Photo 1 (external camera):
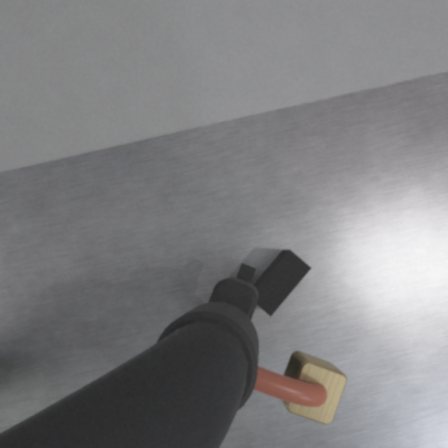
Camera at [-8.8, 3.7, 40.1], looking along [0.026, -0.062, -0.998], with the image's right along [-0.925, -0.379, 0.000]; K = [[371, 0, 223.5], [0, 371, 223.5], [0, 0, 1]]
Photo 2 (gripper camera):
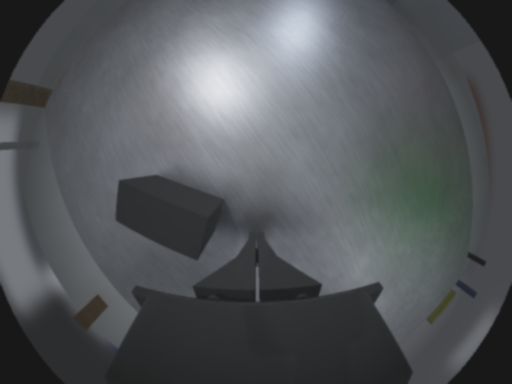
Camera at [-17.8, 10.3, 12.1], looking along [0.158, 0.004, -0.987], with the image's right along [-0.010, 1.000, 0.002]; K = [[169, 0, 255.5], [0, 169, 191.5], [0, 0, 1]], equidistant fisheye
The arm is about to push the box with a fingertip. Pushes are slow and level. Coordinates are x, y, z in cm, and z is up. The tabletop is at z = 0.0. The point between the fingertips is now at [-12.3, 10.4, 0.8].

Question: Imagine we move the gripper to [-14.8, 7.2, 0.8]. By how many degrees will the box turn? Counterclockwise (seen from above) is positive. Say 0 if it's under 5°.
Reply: 14
